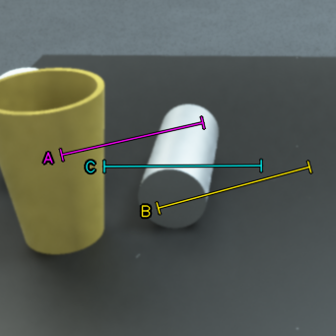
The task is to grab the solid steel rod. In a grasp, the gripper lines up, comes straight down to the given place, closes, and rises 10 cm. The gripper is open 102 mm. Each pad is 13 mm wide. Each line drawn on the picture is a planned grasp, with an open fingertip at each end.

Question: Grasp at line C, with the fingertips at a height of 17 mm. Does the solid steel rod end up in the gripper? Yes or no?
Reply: Yes
